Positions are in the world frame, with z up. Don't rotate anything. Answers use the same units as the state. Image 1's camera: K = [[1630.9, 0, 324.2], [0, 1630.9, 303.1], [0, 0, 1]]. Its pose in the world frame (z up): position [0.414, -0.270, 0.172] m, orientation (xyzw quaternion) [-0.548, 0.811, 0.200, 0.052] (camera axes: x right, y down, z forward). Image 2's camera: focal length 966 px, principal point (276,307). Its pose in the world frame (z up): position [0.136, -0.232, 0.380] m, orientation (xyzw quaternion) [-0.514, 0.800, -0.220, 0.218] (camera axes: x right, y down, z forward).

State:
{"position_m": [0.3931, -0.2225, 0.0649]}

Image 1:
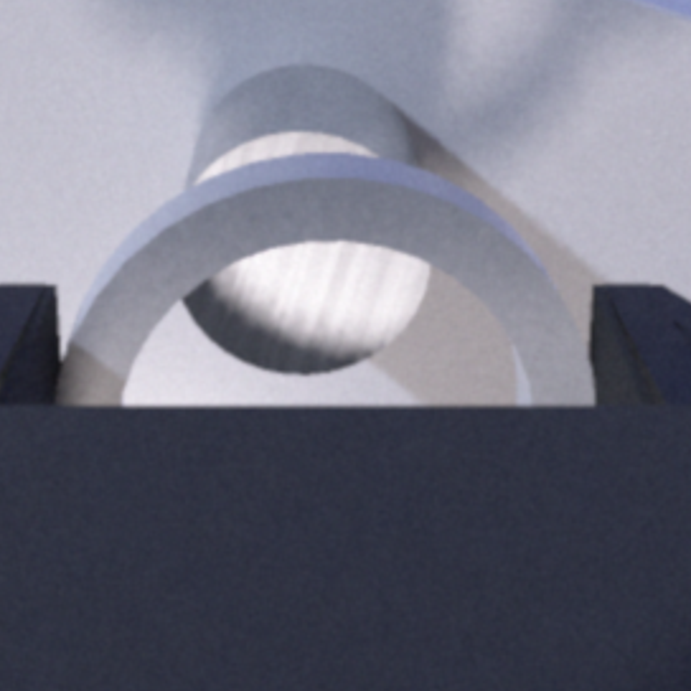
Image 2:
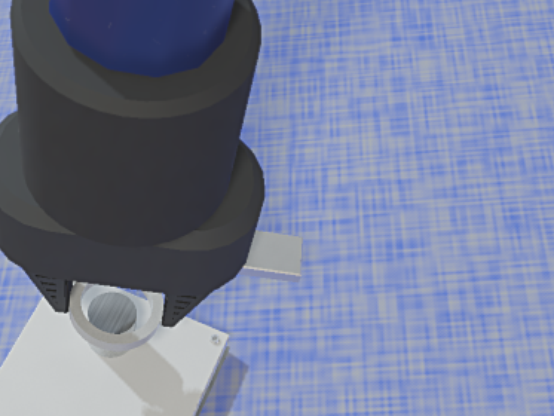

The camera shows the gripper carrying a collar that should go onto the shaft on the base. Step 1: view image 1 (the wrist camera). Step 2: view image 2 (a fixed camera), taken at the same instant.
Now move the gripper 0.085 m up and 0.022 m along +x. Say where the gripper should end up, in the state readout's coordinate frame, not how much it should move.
[0.4151, -0.2225, 0.1499]

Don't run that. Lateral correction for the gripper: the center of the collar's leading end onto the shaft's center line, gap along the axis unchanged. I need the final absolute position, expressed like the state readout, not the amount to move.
[0.3992, -0.2237, 0.0660]
